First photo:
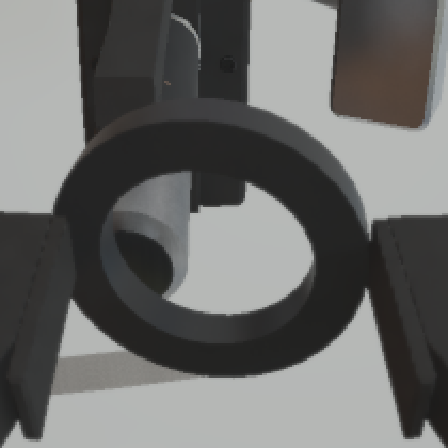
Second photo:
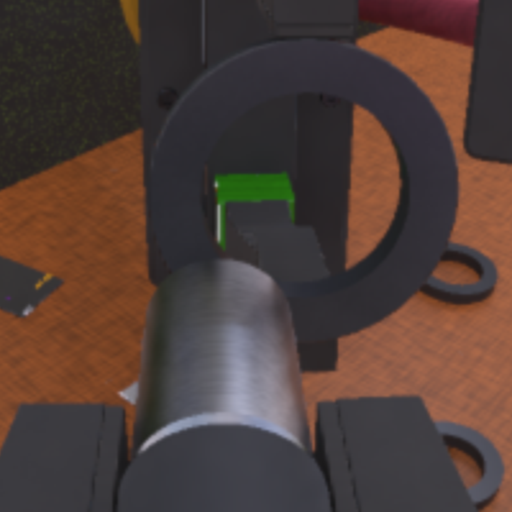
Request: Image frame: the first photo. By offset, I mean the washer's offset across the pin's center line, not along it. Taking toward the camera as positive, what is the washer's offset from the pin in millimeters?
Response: 12.3 mm

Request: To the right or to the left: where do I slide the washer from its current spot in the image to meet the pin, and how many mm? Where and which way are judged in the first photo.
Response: To the left, 11.4 mm

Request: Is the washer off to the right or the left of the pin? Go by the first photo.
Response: It's off to the right.

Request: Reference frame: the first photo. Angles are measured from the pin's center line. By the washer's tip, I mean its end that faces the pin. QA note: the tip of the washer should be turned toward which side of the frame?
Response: Left

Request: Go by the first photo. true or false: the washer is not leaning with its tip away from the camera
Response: true

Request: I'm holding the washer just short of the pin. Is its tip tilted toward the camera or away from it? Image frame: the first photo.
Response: Toward the camera.
